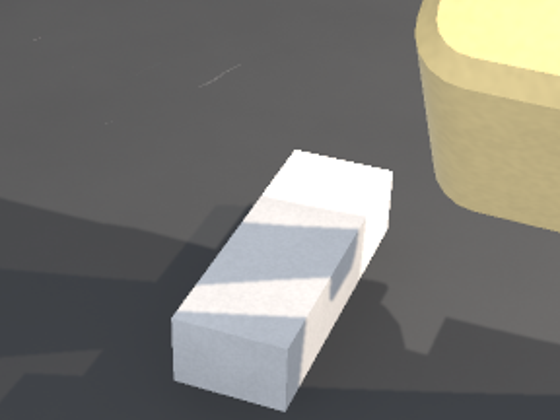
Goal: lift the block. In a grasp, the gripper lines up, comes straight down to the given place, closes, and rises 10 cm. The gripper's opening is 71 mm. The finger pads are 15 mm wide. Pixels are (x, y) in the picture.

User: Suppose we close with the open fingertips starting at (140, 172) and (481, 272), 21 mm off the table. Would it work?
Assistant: No.
